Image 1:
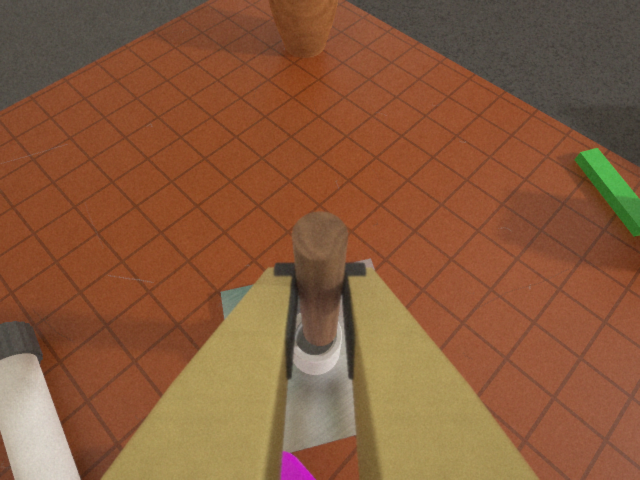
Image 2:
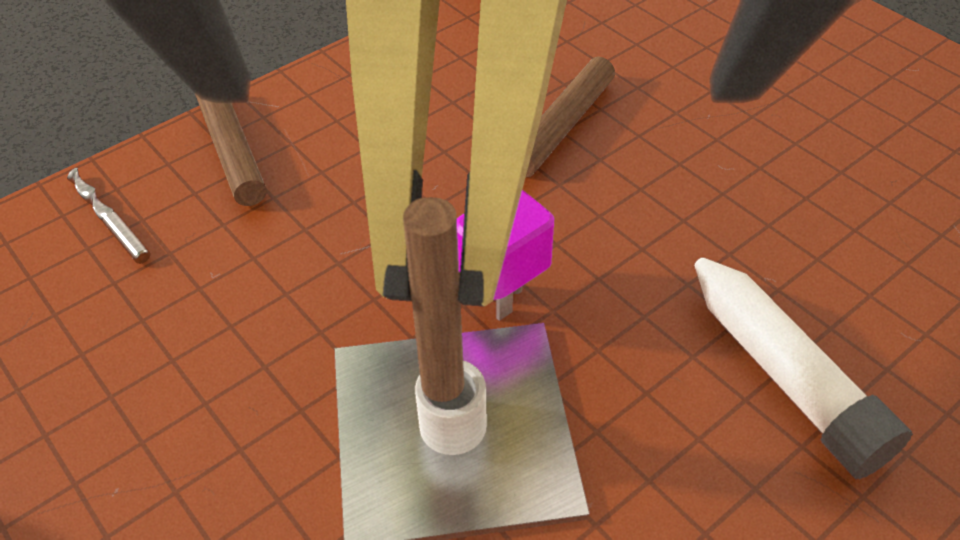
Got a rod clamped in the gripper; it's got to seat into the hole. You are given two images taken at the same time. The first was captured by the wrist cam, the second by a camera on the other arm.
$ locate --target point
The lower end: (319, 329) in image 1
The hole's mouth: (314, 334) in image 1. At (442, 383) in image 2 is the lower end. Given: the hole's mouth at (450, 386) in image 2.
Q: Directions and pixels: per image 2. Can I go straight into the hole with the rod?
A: No. Move the rod 2.3 mm right. Then guide it straight in.
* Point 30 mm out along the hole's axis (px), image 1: (313, 308)
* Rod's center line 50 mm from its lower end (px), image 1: (319, 275)
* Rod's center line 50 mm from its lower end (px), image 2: (434, 275)
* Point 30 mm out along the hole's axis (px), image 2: (446, 327)
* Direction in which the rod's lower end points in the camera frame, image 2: [0.01, 0.66, 0.76]
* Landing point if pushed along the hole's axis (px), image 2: (443, 389)
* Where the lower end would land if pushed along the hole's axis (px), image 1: (319, 331)
